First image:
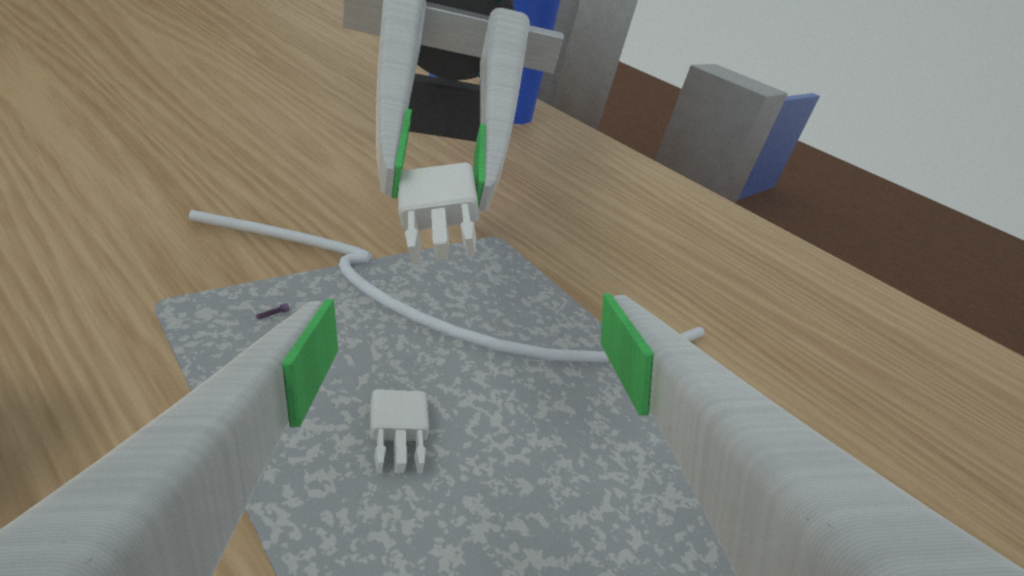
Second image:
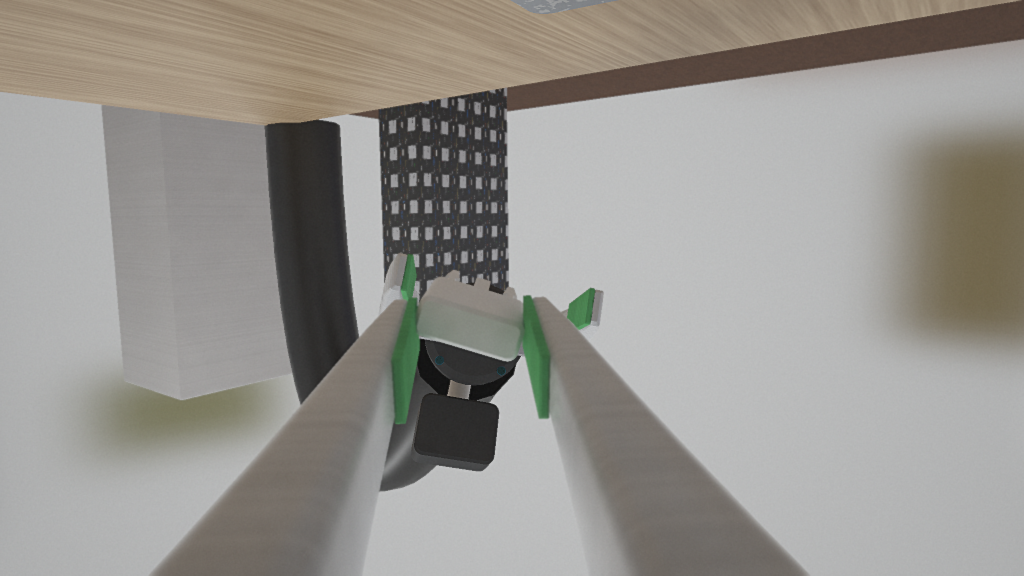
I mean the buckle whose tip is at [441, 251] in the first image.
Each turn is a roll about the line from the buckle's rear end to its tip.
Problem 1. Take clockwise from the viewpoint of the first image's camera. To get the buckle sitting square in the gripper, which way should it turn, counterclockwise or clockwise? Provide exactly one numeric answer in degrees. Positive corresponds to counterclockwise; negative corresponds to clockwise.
-17
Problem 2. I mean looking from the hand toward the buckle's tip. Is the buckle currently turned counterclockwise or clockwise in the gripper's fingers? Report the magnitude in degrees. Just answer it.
Clockwise, 17 degrees
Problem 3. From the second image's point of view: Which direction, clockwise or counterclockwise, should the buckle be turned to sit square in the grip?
Counterclockwise
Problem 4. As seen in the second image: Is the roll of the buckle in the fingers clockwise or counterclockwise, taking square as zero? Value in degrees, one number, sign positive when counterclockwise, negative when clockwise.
-17
